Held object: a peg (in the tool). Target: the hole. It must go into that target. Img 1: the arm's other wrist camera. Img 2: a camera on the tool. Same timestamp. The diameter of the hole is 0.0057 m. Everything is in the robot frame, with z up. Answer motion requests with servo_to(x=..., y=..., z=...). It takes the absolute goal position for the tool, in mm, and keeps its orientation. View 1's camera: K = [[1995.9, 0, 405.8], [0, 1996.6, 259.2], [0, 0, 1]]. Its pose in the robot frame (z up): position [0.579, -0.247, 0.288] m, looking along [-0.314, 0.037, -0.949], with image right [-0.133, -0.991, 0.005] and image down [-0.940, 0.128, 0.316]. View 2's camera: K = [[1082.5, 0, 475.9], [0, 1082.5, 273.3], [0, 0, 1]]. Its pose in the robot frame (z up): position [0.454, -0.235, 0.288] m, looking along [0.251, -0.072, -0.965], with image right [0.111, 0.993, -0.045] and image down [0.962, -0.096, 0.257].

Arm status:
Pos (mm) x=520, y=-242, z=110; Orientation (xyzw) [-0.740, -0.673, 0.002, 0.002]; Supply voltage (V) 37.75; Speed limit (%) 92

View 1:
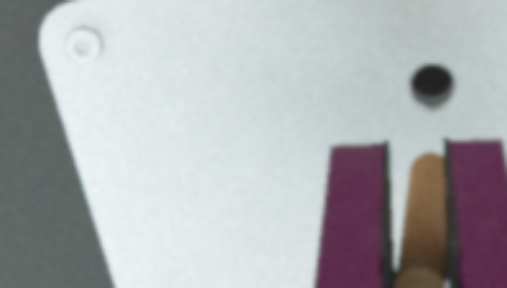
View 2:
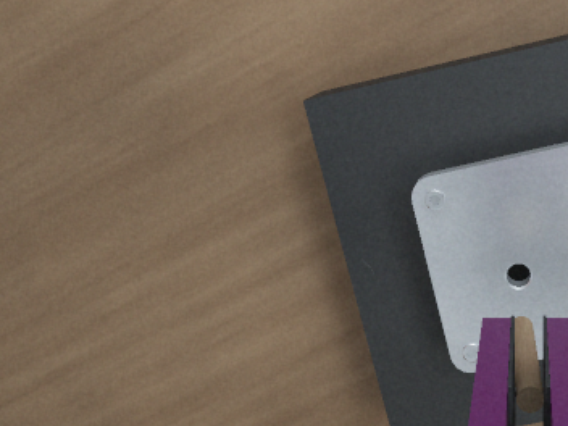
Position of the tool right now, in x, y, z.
x=520, y=-242, z=110

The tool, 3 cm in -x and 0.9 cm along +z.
servo_to(x=490, y=-242, z=119)

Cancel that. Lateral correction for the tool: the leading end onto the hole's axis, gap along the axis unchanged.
servo_to(x=520, y=-243, z=110)
